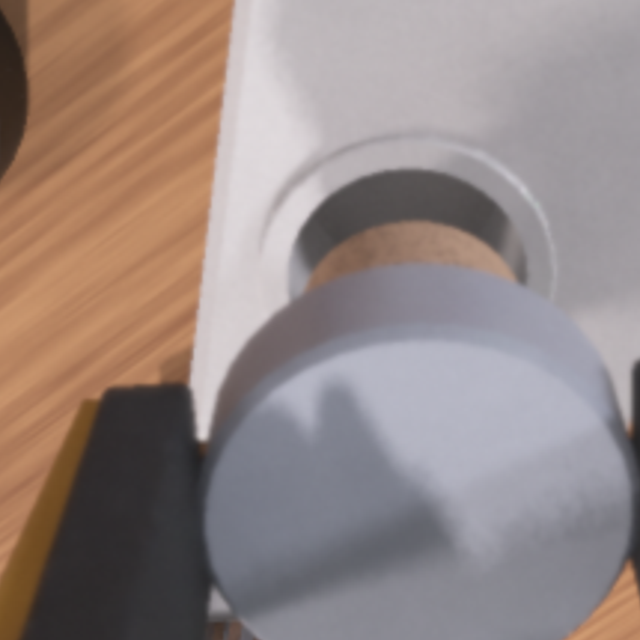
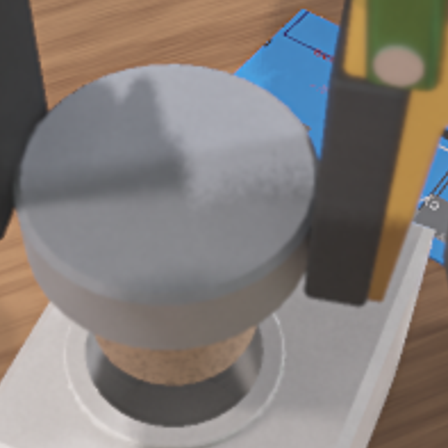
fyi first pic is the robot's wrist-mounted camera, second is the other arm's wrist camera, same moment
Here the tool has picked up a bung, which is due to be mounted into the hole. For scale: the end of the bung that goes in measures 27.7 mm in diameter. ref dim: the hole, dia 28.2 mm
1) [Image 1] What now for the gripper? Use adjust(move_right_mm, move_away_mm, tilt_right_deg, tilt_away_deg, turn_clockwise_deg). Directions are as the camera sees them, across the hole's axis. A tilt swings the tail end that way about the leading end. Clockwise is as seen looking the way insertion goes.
adjust(-0.2, 0.0, 0, -2, 0)
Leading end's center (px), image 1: (411, 323)
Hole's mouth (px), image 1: (407, 279)
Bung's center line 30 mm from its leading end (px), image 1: (419, 500)
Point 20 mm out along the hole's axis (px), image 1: (411, 369)
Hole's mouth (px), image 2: (174, 348)
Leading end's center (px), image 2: (174, 311)
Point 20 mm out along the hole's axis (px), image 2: (171, 273)
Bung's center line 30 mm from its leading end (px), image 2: (167, 185)
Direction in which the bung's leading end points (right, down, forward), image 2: [0.03, 0.53, 0.85]
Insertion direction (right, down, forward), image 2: [0.02, 0.55, 0.83]
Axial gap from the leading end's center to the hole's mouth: 10.5 mm
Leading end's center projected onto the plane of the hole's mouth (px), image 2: (175, 348)
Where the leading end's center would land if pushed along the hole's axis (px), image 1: (409, 279)
